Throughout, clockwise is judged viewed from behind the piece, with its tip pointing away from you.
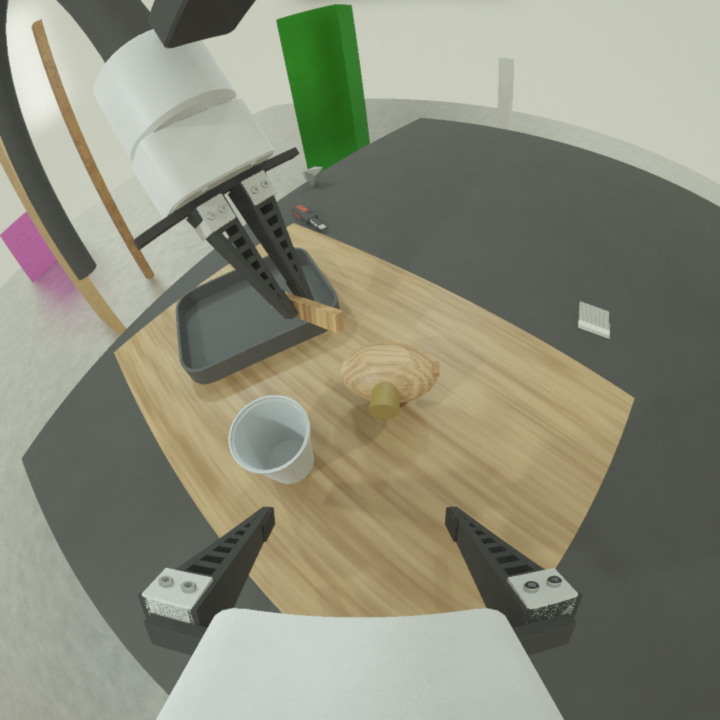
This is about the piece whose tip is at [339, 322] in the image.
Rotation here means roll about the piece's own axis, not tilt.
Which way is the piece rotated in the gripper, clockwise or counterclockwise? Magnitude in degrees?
Counterclockwise, 15°
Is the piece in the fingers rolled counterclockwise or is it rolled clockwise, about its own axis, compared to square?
Counterclockwise
